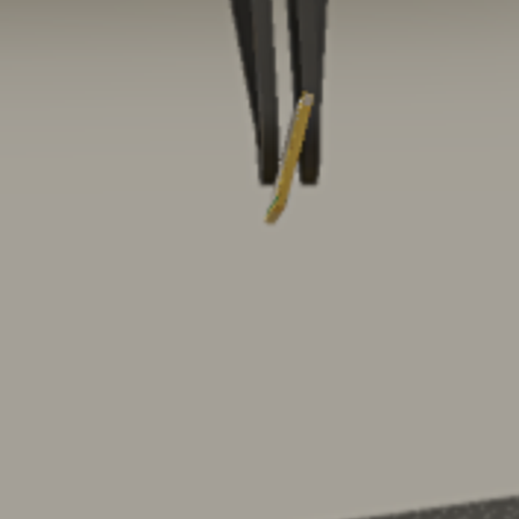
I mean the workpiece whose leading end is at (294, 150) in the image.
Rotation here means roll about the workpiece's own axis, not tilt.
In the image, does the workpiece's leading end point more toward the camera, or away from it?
toward
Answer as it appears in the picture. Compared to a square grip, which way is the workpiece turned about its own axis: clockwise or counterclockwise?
clockwise
